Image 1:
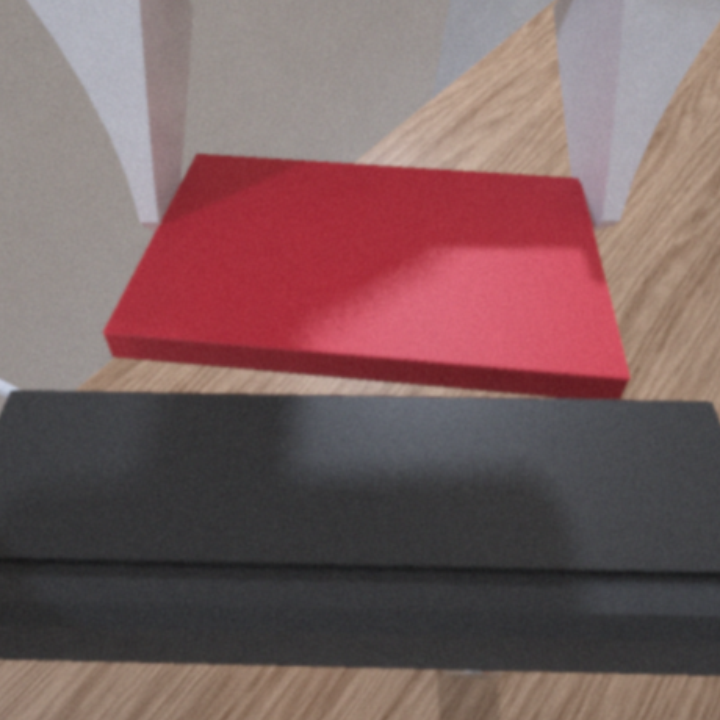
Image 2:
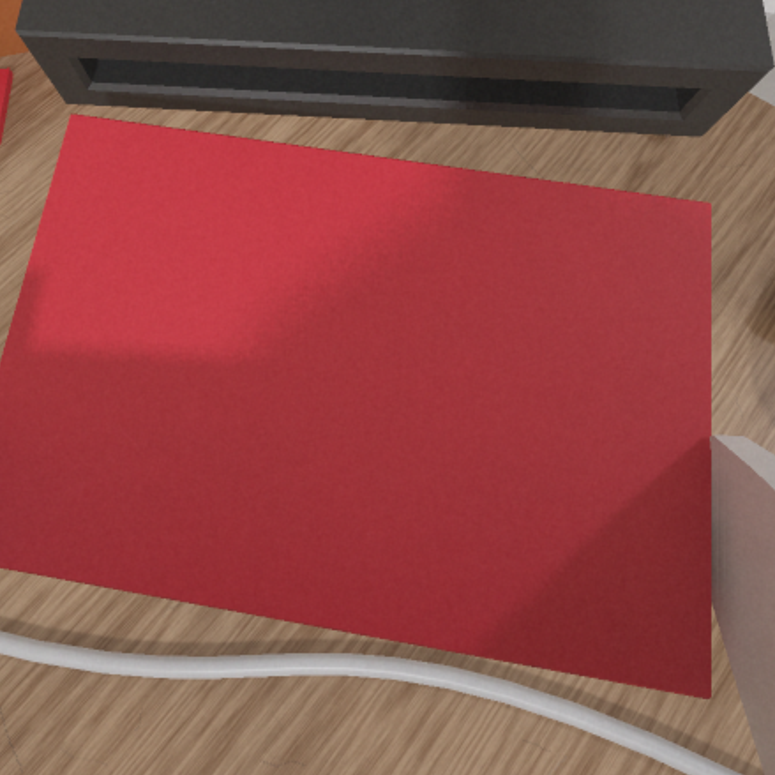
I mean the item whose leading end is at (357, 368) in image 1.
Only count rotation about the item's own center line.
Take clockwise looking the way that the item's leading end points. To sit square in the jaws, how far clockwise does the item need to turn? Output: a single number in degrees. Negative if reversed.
0
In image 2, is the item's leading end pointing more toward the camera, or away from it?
away
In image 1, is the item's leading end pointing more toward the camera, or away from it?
toward
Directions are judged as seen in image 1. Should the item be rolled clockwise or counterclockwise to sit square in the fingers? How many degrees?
0°
